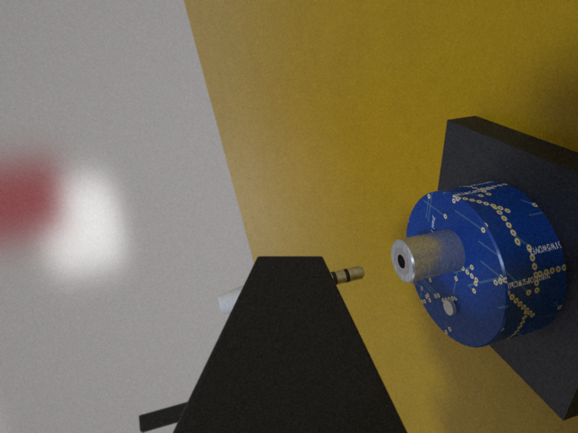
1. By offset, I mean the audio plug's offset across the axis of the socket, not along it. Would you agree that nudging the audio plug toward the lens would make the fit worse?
No
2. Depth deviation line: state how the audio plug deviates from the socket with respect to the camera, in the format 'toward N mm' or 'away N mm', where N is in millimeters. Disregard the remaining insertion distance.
away 3 mm
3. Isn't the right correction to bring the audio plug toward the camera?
Yes
